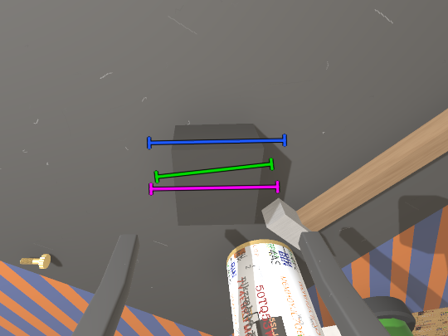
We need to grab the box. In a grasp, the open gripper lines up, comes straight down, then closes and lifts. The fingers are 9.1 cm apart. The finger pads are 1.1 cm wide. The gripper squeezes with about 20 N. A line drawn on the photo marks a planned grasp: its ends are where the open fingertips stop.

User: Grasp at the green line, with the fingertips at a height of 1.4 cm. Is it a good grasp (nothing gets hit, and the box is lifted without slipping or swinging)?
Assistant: Yes.
